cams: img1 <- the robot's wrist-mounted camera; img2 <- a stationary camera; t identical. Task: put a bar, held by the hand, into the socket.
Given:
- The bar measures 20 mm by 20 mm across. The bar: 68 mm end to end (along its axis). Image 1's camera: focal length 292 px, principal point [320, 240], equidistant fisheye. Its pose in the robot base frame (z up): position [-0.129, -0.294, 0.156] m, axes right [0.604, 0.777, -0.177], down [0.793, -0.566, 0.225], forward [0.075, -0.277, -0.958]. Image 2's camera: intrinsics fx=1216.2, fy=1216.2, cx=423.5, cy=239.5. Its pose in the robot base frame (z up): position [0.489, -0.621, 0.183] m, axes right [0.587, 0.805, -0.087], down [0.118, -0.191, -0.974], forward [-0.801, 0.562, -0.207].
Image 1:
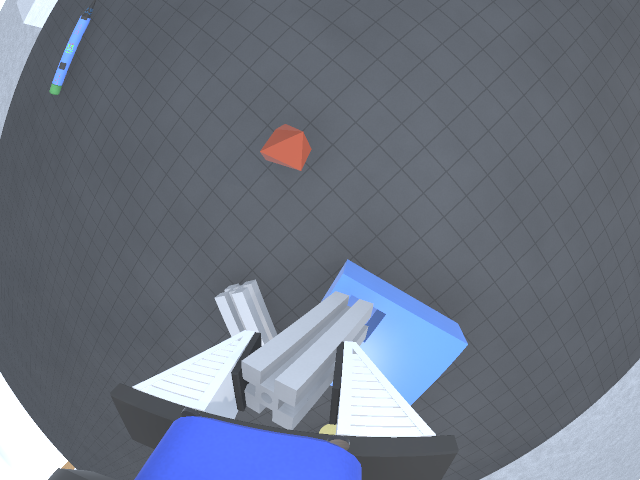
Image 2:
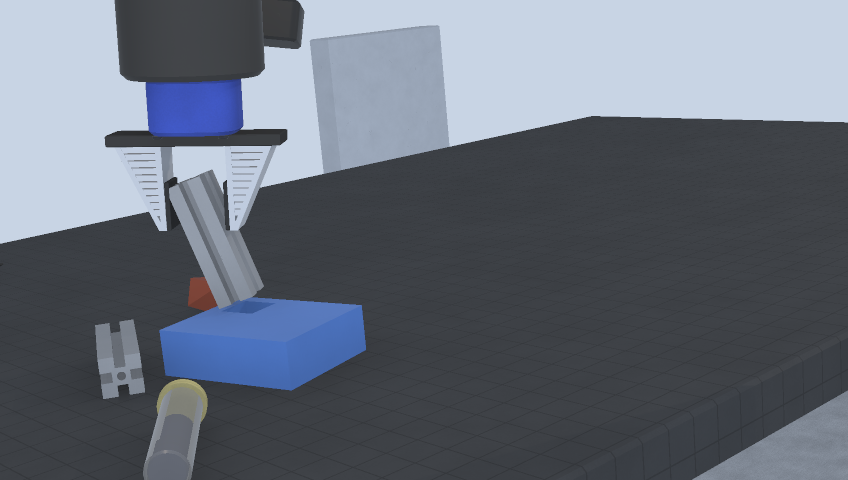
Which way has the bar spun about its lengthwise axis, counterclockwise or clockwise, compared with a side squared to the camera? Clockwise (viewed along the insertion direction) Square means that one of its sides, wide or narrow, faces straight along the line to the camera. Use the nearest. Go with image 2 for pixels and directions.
Clockwise
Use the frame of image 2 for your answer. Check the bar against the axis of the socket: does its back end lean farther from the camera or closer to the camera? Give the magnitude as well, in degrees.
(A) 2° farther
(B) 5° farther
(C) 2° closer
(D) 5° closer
B
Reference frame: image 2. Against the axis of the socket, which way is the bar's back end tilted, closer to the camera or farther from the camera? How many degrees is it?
Farther, 5°
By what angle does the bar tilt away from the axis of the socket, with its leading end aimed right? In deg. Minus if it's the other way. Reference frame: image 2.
17
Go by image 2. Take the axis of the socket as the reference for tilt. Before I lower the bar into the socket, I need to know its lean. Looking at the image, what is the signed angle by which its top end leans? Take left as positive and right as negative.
17°
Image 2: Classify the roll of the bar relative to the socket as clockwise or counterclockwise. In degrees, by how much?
Counterclockwise, 21°
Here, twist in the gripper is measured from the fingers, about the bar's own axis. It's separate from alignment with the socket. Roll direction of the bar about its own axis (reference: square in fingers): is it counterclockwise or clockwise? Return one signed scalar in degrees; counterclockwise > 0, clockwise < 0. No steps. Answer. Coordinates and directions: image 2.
-6
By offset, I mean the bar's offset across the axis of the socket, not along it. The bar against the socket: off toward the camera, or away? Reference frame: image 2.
away
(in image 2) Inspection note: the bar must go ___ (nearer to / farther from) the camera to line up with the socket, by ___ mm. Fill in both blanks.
Nearer to, 5 mm
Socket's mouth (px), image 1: [358, 319]
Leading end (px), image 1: [350, 315]
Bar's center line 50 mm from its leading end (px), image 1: [296, 369]
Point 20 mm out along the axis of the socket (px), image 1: [355, 340]
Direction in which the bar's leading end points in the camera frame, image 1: [0.46, -0.18, 0.87]
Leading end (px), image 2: [241, 297]
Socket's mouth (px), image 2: [248, 307]
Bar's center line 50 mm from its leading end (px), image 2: [203, 211]
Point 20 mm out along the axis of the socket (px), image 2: [244, 270]
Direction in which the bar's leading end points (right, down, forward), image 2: [0.38, 0.91, 0.16]
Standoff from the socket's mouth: 4 mm
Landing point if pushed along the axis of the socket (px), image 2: [242, 305]
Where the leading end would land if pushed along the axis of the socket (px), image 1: [351, 311]
